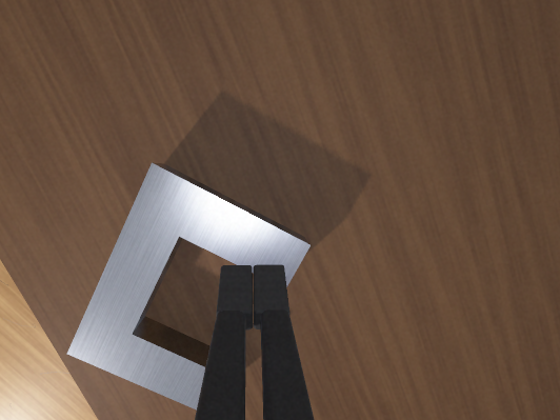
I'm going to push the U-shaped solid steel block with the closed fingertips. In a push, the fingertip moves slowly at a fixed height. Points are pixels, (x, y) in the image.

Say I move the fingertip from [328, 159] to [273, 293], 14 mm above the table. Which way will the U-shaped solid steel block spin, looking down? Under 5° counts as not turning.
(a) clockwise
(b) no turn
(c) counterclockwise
a
